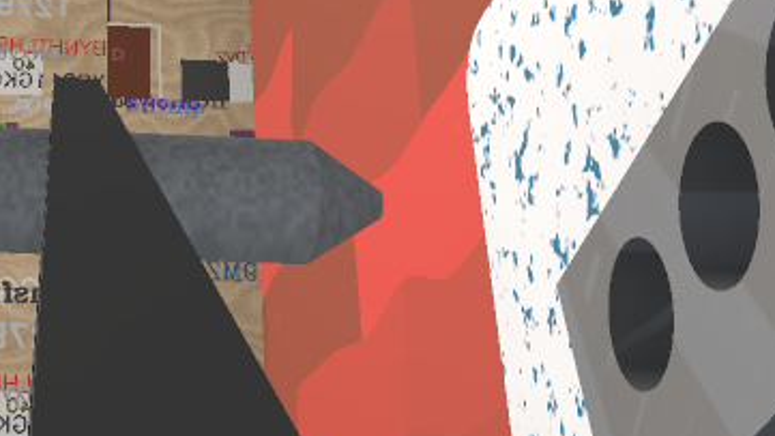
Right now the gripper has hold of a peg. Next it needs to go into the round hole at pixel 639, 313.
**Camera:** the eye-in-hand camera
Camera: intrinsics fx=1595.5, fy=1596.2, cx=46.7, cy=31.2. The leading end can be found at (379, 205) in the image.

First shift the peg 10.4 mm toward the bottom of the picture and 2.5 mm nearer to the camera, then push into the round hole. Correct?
Yes. It's already straight, so go ahead.
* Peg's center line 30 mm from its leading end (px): (93, 193)
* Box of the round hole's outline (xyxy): [608, 237, 673, 391]
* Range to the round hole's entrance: 17.7 cm
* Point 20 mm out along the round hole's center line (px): (448, 309)
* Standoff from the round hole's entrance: 26.4 mm
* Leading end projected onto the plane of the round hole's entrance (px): (626, 212)
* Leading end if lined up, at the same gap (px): (386, 307)
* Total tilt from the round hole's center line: 1°
